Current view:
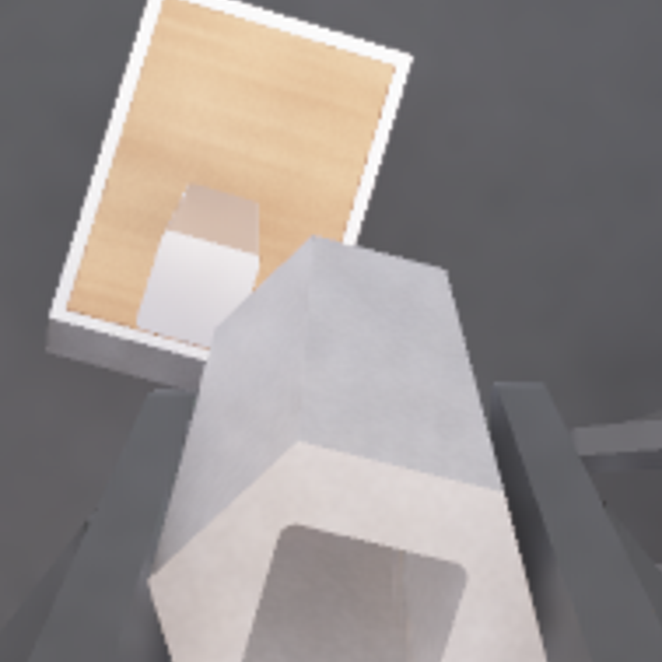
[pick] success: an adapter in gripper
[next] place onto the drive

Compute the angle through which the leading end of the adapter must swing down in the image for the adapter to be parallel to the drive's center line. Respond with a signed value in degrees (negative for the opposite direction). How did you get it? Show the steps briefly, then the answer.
Leading end at (347, 359)
30 mm back along its center line: (350, 536)
If it were straight, that would be at (379, 476)
The difference has a component of 61.1 px down in the image
At about 13.04 px/mm, that's 61.1 / 13.04 = 4.7 mm
Its back end leans asin(4.7 / 30) = 9° that way, so its leading end points up in the image
=> 9
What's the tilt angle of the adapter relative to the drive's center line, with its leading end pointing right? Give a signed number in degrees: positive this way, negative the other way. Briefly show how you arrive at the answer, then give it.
Leading end at (347, 359)
30 mm back along its center line: (350, 536)
If it were straight, that would be at (379, 476)
The difference has a component of 29.3 px left
At about 12.98 px/mm, that's 29.3 / 12.98 = 2.3 mm
Its back end leans asin(2.3 / 30) = 4° that way, so its leading end points right
=> 4
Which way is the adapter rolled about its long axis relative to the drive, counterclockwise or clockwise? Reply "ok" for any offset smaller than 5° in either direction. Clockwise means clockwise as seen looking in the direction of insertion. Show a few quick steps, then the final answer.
Across its leading end, its midline runs from (224, 328) to (468, 390)
Matched to the drive, that would run from (225, 324) to (467, 394)
So it's rolled about 2° counterclockwise
=> ok
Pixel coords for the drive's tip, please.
(198, 292)
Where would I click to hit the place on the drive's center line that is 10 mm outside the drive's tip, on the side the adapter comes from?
(193, 312)
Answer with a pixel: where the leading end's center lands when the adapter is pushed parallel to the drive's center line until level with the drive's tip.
(331, 302)
